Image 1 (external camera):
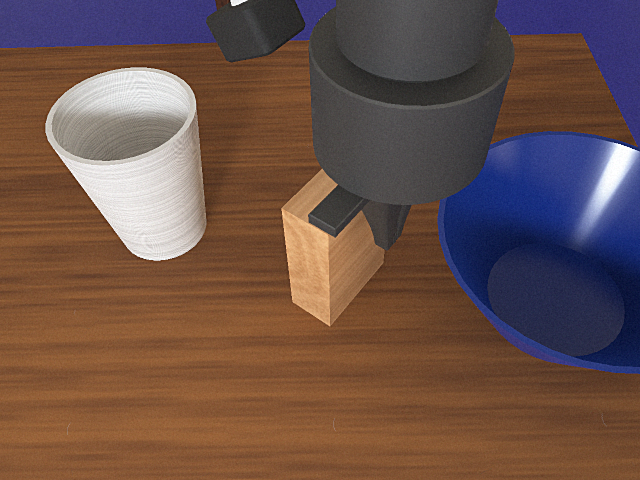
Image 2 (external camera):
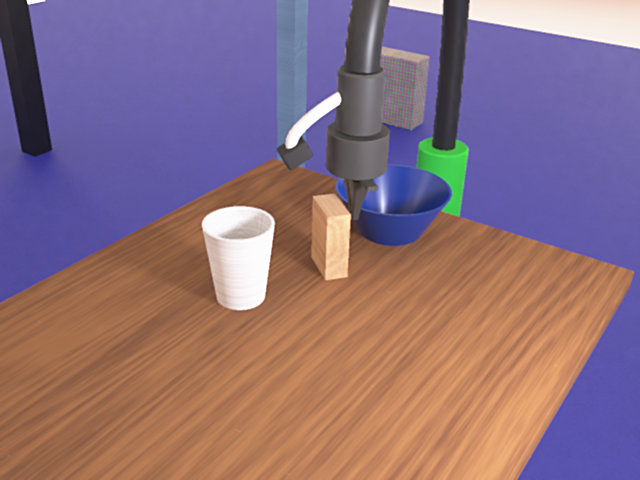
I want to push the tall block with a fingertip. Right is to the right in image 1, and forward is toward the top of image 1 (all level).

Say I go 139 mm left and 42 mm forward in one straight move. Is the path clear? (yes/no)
no
